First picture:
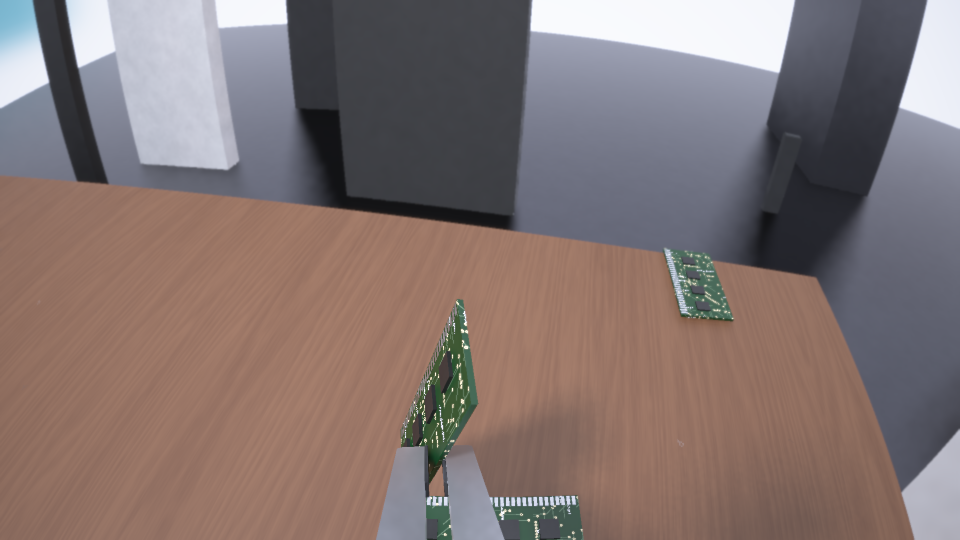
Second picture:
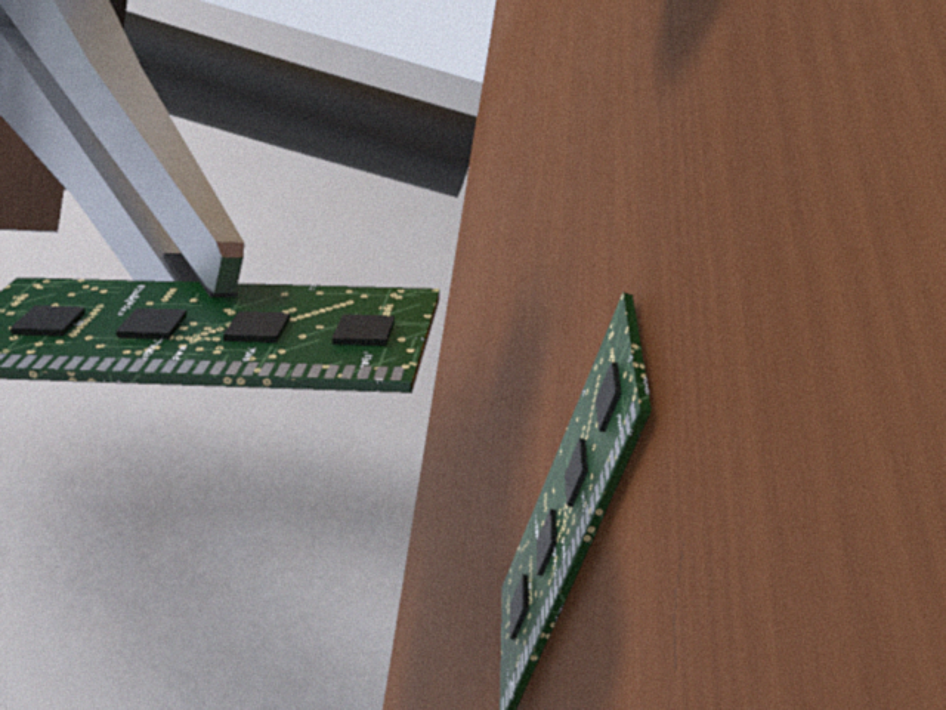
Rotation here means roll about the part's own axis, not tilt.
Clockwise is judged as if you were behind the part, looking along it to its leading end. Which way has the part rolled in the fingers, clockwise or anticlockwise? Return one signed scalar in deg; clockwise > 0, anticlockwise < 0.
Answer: 17

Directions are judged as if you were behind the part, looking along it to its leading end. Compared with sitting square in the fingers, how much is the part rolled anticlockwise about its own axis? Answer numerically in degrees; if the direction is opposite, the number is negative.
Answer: -17
